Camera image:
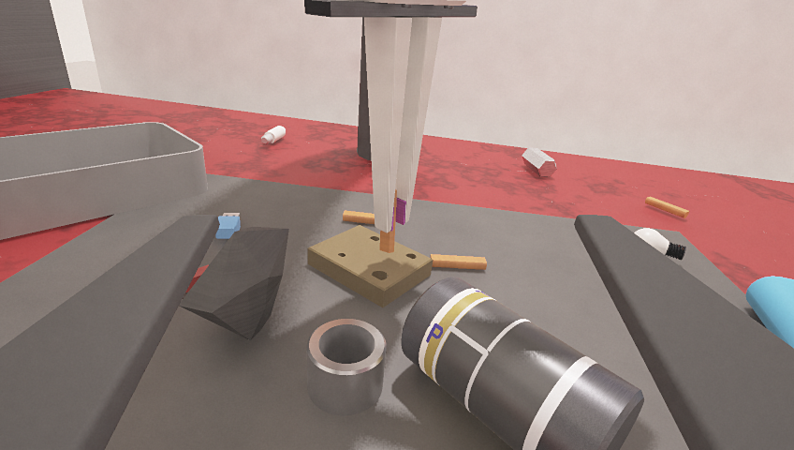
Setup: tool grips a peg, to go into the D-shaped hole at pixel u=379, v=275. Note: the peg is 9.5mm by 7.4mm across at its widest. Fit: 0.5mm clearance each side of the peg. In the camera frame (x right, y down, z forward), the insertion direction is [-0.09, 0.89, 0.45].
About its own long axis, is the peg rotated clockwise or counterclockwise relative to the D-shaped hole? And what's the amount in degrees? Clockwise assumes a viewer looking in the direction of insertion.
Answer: Hard to tell from this view: probably between 9 deg clockwise and 19 deg counterclockwise. I'd look again from closer, or from another side.
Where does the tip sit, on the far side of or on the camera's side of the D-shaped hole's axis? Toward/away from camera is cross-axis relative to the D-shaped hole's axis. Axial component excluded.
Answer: far side
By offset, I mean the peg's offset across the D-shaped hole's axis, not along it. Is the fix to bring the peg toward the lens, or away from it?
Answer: Toward the lens, 14.5 mm.
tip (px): [386, 250]
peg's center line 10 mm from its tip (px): [387, 235]
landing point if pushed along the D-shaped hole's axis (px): [385, 263]
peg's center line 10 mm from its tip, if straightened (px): [388, 237]
